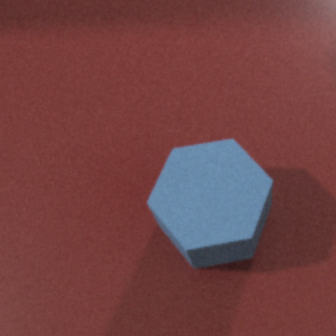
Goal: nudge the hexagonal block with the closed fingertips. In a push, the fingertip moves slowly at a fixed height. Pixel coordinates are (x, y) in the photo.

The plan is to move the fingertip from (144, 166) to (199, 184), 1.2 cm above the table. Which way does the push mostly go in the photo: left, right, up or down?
right

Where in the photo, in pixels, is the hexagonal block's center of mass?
(213, 204)

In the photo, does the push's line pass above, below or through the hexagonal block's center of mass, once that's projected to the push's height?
Above it

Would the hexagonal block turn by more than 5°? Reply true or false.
true
